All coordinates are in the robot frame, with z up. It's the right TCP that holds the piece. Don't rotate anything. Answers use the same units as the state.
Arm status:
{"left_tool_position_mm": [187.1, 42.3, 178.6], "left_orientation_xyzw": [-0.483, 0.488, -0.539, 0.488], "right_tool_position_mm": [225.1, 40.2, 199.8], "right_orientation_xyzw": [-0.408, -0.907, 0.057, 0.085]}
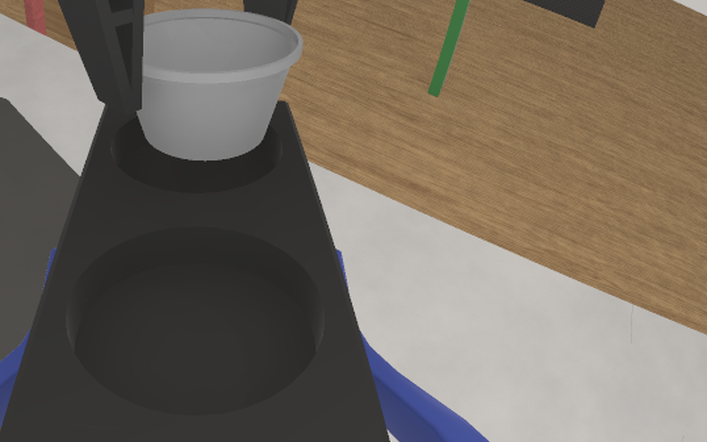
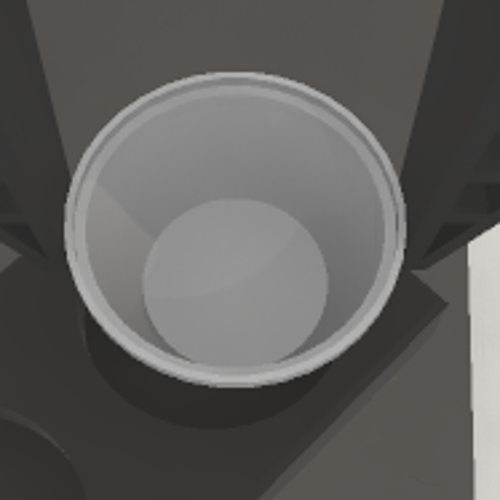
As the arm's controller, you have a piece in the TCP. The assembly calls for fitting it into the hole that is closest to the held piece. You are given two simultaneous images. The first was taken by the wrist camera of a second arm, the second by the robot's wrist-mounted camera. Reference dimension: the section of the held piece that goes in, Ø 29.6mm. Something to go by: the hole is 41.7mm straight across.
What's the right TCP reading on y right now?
40.2
